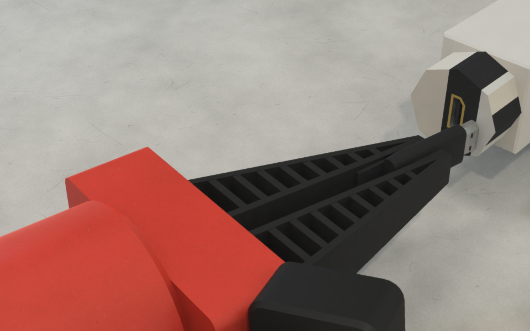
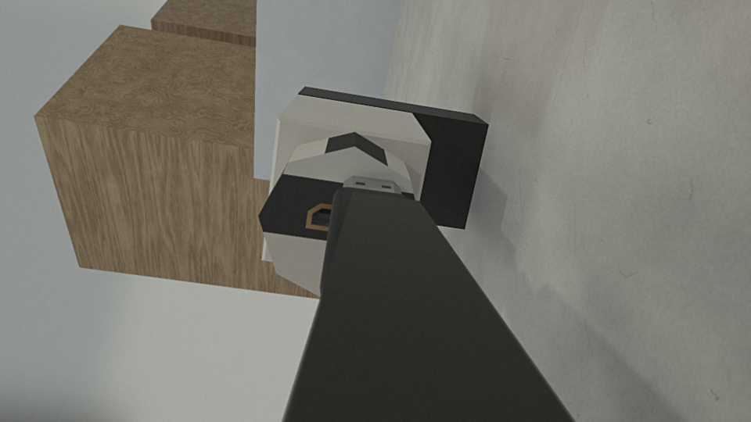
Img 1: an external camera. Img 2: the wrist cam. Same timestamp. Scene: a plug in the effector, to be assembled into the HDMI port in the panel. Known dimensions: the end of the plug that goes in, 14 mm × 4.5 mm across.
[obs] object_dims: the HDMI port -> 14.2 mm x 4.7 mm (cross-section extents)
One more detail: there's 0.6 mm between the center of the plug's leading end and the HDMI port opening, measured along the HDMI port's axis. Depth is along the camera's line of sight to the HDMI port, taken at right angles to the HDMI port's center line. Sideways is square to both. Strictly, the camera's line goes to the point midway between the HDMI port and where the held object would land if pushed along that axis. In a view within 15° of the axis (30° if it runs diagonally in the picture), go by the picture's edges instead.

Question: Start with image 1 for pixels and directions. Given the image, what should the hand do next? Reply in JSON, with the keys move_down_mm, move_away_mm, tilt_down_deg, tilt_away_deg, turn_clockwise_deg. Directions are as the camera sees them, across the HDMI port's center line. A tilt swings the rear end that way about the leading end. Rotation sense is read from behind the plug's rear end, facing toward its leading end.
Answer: {"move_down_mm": -11.8, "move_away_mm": 0.8, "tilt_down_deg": 8, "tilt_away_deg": -6, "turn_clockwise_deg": 1}
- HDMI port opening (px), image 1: [456, 113]
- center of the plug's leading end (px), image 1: [474, 136]
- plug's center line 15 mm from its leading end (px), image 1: [448, 148]
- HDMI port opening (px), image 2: [340, 219]
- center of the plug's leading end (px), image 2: [372, 186]
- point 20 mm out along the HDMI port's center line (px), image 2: [337, 250]
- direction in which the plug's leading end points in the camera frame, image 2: [0.00, -0.47, 0.88]
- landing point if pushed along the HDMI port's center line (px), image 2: [372, 185]
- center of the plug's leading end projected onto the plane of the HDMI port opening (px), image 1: [474, 135]
